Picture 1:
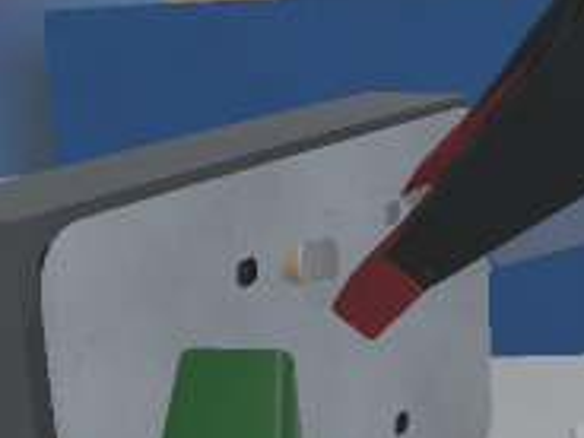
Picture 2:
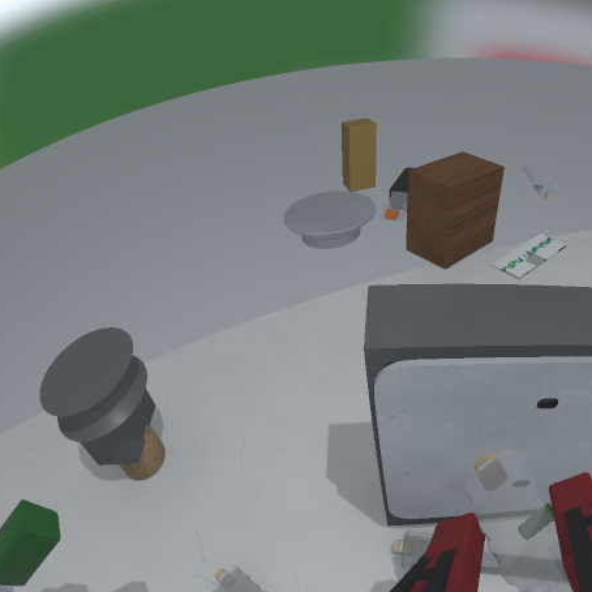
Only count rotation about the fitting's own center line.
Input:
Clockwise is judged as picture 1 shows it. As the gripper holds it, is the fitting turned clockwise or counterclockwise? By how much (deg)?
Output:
Counterclockwise, 18 degrees
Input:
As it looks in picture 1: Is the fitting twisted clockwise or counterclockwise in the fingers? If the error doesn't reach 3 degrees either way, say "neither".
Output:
Counterclockwise
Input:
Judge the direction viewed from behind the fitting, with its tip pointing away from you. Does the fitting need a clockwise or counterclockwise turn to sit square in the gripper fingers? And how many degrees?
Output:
Clockwise, 18 degrees
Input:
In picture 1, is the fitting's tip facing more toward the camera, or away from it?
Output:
Away
